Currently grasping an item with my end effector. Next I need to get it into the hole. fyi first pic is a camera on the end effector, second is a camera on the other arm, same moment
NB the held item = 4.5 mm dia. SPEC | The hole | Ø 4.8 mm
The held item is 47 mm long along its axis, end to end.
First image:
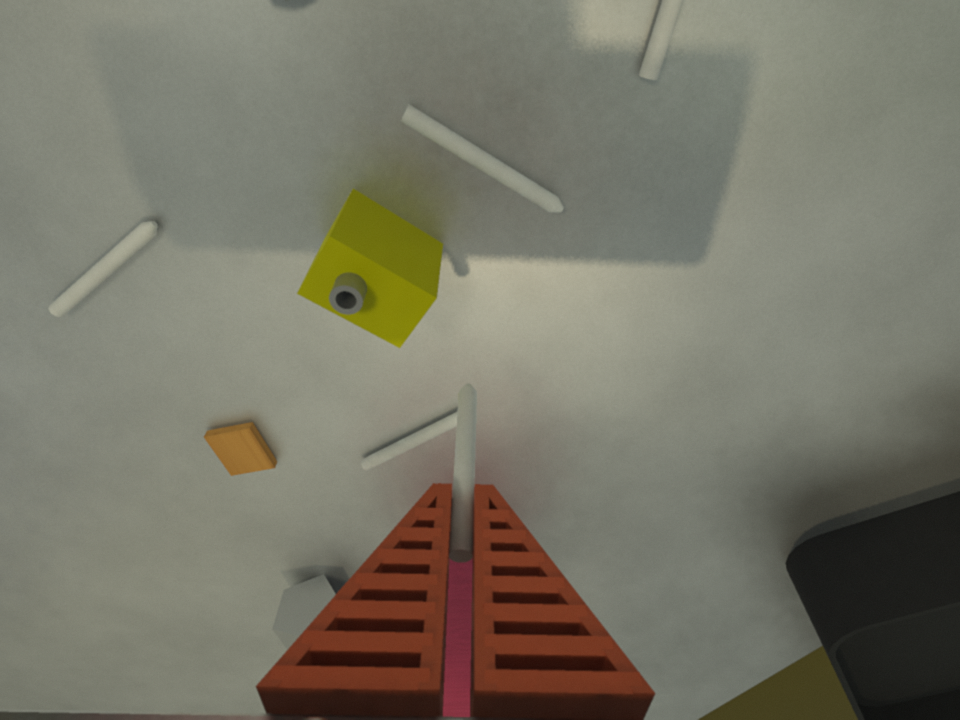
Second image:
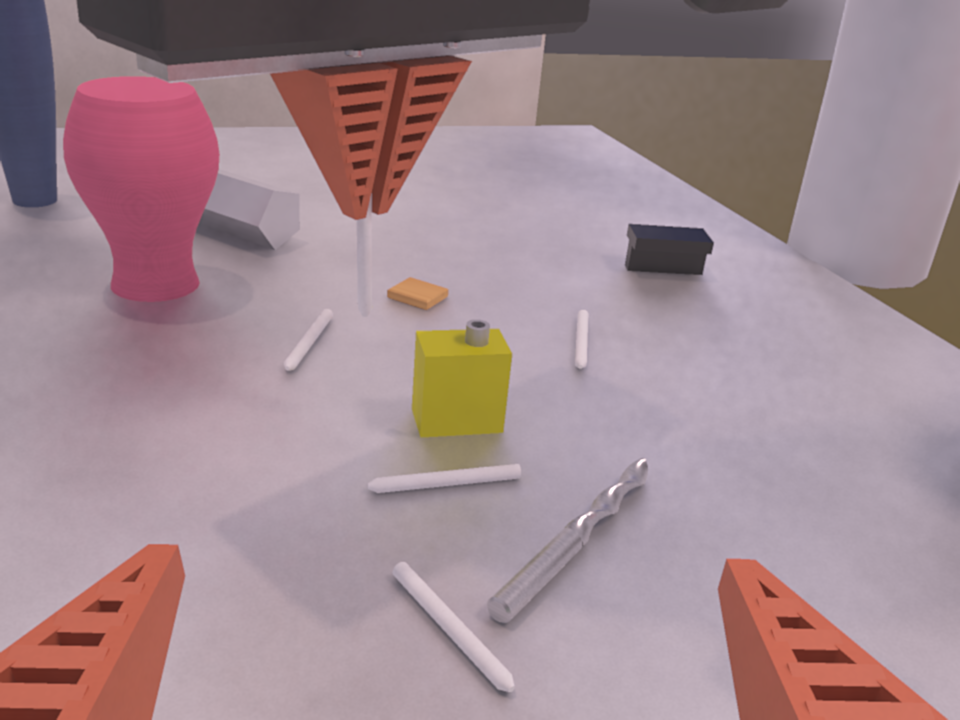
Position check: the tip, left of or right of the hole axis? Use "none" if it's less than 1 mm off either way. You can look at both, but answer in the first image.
right
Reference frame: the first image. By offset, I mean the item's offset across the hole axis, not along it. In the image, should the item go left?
Yes
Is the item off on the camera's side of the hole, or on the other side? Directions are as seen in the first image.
the other side
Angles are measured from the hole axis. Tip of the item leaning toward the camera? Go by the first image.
Yes
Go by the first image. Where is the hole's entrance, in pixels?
(346, 300)
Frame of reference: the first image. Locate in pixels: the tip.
(468, 385)
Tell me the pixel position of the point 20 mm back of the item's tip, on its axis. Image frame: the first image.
(465, 446)
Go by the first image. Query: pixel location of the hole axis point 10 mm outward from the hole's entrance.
(337, 323)
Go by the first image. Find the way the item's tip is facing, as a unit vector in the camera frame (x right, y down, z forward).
[0.02, -0.65, 0.76]
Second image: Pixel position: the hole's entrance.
(478, 324)
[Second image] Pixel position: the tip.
(365, 316)
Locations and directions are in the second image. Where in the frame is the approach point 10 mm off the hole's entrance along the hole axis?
(480, 296)
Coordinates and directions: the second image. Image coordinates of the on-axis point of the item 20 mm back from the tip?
(364, 255)
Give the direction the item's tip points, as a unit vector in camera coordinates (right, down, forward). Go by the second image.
[-0.04, 0.90, 0.43]
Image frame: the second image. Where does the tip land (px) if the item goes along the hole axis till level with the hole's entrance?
(364, 322)
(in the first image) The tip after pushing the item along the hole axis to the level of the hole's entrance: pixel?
(468, 380)
